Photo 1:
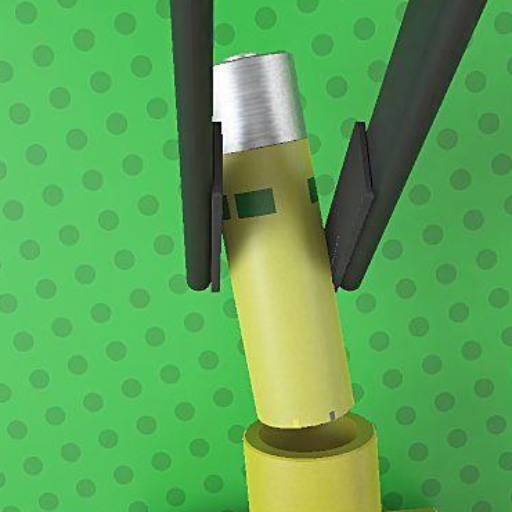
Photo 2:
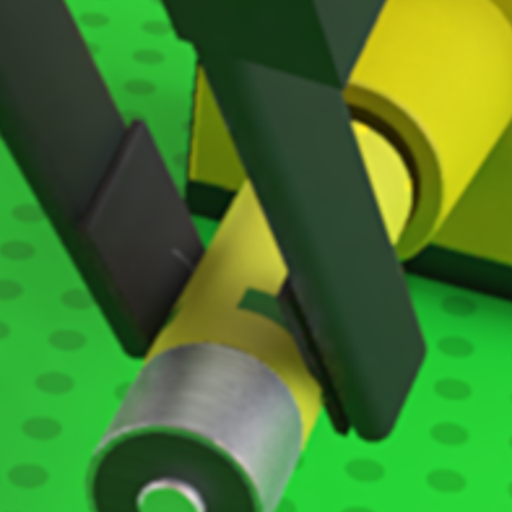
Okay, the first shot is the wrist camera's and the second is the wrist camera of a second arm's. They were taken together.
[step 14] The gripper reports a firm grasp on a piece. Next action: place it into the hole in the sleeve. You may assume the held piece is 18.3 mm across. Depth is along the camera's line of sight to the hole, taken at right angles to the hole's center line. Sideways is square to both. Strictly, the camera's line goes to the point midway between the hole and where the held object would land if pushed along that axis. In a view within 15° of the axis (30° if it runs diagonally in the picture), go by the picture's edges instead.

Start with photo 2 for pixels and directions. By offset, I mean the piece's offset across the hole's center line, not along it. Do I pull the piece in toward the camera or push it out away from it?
Push it out away from the camera, 1.2 mm.
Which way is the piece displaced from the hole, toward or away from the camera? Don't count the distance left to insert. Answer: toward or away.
toward
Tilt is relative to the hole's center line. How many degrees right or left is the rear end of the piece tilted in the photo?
5° right.
